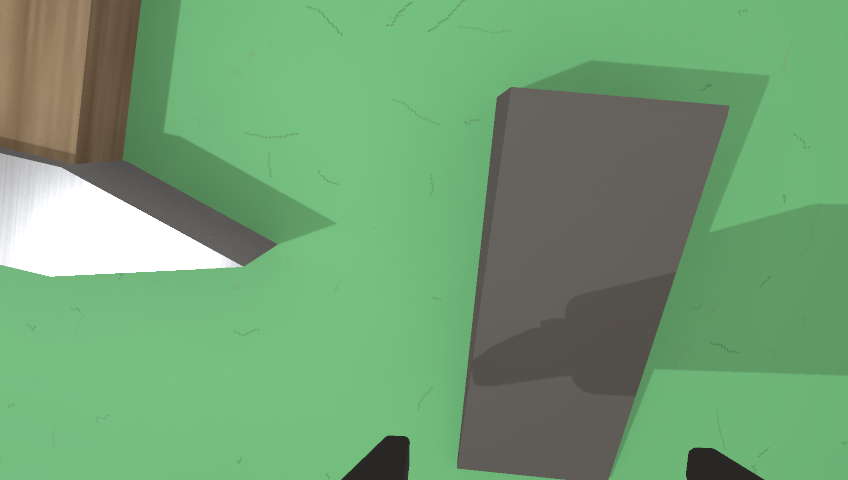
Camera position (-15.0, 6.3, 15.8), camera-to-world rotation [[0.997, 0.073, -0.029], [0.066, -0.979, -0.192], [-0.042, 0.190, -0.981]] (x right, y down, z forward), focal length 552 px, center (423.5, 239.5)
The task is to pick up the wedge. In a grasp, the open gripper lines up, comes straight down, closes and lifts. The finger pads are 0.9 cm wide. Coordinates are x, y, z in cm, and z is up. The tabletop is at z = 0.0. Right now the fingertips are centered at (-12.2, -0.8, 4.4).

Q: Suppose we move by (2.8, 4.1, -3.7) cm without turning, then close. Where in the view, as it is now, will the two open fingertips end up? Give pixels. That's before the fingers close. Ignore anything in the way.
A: (526, 249) and (754, 255)

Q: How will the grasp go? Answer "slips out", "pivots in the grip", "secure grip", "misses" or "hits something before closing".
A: hits something before closing

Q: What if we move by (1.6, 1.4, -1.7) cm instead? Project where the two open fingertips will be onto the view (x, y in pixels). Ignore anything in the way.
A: (481, 368) and (733, 377)

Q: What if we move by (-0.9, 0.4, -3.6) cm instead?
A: (387, 367) and (603, 375)
